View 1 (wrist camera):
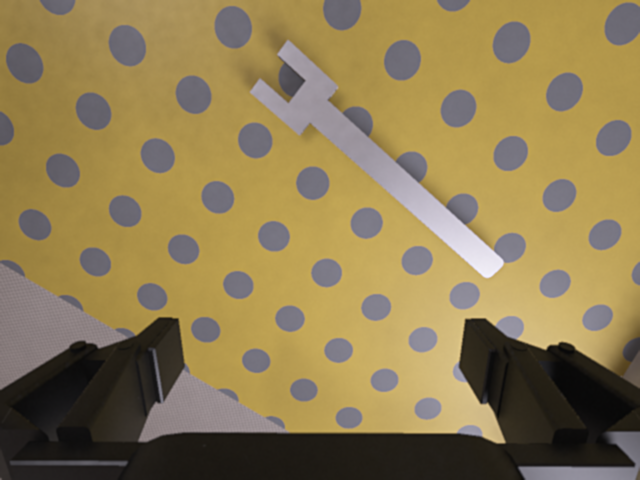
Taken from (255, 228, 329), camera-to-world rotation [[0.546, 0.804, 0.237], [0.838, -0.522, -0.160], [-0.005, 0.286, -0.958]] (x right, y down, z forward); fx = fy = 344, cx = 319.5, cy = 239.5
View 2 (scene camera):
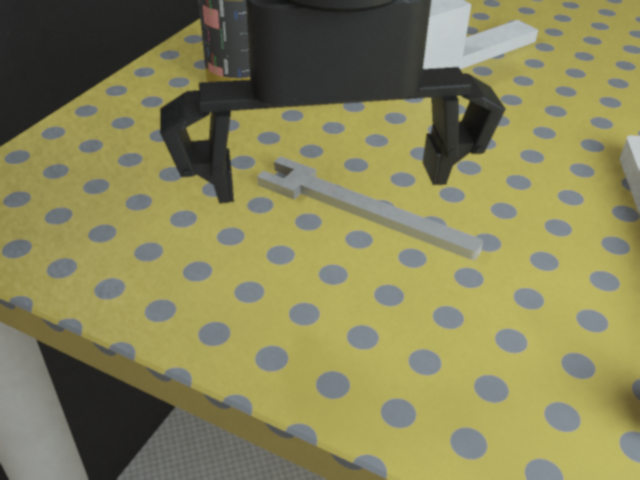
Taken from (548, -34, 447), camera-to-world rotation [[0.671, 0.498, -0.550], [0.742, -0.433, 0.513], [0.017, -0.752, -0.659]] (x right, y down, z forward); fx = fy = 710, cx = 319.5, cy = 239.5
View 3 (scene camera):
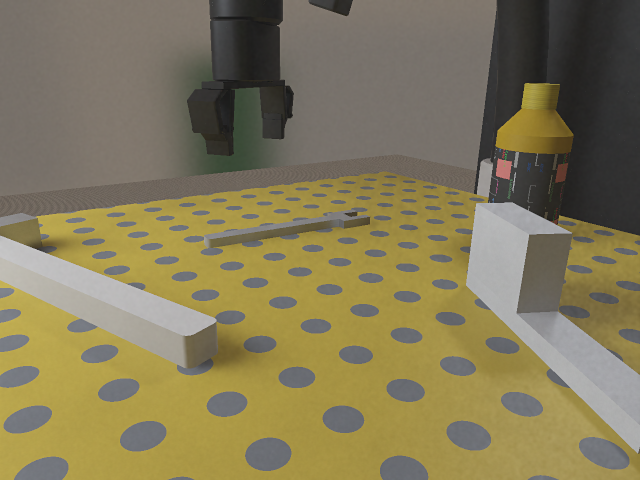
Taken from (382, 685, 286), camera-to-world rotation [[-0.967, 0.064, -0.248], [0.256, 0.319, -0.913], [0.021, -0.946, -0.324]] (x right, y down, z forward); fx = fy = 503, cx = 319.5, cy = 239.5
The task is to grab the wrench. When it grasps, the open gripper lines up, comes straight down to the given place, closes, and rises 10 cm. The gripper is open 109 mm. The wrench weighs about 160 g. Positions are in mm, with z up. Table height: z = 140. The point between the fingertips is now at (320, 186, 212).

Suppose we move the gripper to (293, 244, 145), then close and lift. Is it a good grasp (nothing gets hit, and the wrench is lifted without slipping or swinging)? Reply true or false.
true

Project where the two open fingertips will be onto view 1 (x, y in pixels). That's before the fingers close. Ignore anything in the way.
(283, 182) and (488, 183)
